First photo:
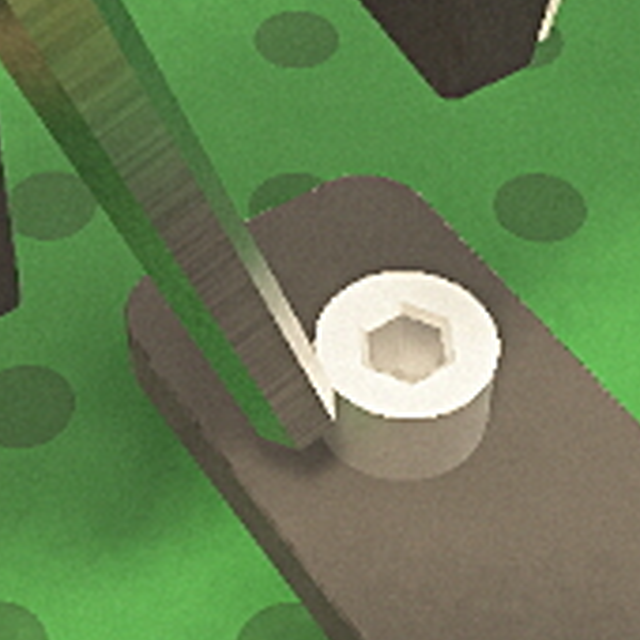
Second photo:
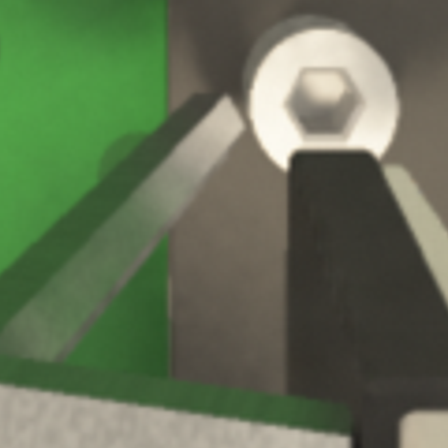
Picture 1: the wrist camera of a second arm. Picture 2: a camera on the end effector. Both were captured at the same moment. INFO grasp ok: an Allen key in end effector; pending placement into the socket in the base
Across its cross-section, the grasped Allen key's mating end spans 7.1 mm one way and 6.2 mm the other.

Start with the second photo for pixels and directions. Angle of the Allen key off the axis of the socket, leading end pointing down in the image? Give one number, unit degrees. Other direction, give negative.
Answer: -1
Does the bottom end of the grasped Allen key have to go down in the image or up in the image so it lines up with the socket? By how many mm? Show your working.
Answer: Leading end at x=211, y=123, socket at x=324, y=105
Gap along the axis ≈ 1.1 mm
Pushed straight in, it lands at x=211, y=120
Its miss has a component of 15.5 px down in the image
Scale that way ≈ 9.87 px/mm
Offset = 15.5 / 9.87 = 1.6 mm
Answer: 1.6 mm up
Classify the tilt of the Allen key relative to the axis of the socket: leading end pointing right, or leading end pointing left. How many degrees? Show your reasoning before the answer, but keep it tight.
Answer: Leading end at x=211, y=123
50 mm back along its center line: x=44, y=304
If it were straight, that would be at x=267, y=301
The difference has a component of 222.0 px left
At about 14.7 px/mm, that's 222.0 / 14.7 = 15.1 mm
Its tail end leans asin(15.1 / 50) = 18° that way, so its leading end points right
Answer: 18° right
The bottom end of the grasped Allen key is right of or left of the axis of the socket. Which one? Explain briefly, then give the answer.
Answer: Leading end at x=211, y=123, socket at x=324, y=105
Gap along the axis ≈ 1.1 mm
Pushed straight in, it lands at x=211, y=120
Its miss has a component of 113.4 px left
Scale that way ≈ 9.49 px/mm
Offset = 113.4 / 9.49 = 11.9 mm
Answer: Left
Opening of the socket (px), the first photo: x=406, y=342
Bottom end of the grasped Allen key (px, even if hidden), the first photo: x=297, y=412
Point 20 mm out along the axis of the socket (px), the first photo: x=421, y=178
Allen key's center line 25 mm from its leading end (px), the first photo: x=206, y=264
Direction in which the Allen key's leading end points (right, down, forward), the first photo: [0.24, 0.41, 0.88]
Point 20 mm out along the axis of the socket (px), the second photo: x=359, y=154
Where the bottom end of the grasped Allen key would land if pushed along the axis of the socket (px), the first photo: x=297, y=420
